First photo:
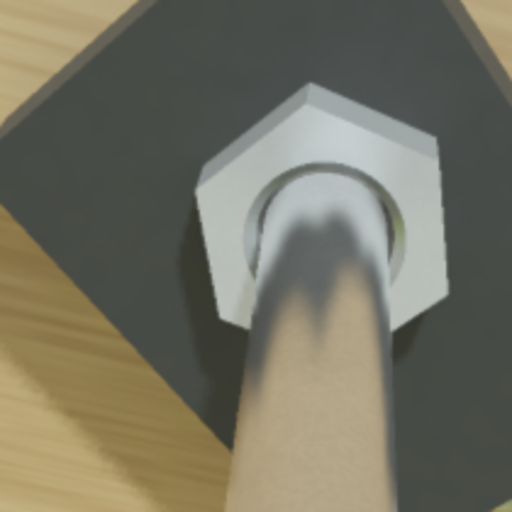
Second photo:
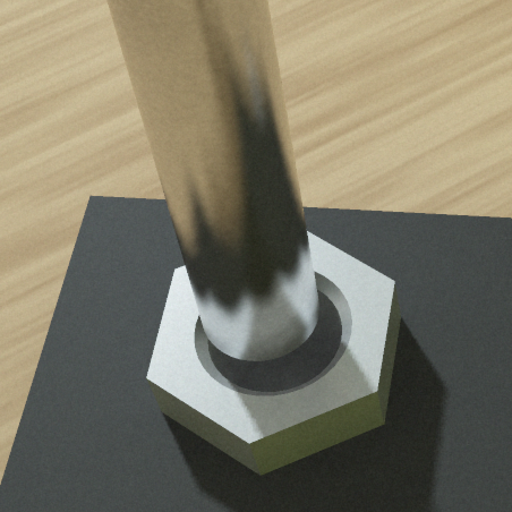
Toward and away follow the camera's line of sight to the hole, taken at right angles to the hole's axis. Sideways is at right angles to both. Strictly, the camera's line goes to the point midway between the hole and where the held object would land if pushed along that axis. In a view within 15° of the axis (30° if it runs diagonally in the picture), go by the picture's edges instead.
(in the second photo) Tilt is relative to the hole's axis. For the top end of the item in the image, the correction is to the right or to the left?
left
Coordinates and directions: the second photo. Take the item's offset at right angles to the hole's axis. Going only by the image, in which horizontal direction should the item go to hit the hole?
Rightward
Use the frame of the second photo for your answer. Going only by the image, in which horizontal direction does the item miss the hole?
Leftward
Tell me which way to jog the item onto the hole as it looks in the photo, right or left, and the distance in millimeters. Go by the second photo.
Right, 1.0 millimeters
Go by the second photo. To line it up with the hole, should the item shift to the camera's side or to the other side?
the camera's side
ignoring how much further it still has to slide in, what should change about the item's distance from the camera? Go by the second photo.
make it closer
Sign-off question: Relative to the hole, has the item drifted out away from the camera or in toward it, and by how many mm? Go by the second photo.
Out away from the camera, 2.2 mm
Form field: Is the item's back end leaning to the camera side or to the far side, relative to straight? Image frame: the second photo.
The back end leans 2.1° to the camera side.
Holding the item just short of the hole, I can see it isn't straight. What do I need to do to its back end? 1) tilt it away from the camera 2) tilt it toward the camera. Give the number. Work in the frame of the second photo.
1
